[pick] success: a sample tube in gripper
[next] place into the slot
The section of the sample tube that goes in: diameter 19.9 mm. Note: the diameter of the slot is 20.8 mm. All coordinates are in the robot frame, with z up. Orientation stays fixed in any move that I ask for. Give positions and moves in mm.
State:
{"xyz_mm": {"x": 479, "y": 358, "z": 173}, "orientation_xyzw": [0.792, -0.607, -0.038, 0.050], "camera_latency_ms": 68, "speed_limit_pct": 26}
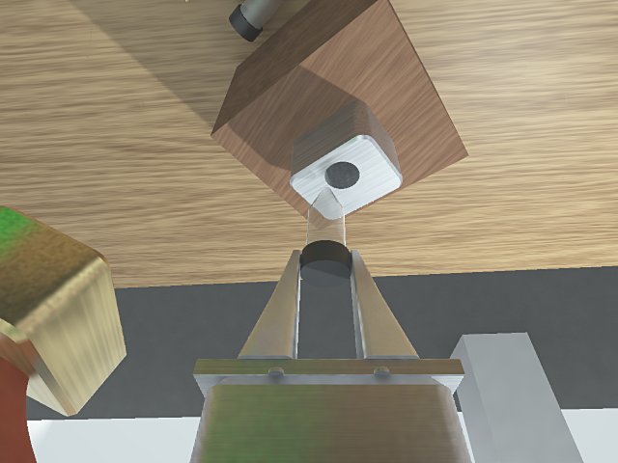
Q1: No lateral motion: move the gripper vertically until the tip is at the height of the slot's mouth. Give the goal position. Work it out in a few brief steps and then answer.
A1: Now at {"x": 479, "y": 358, "z": 173}
Move by {"x": 0, "y": 0, "z": -8}
x: 479 + 0 = 479
y: 358 + 0 = 358
z: 173 - 8 = 165
Answer: {"x": 479, "y": 358, "z": 165}
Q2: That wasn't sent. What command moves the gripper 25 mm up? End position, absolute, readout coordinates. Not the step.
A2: {"x": 479, "y": 358, "z": 198}
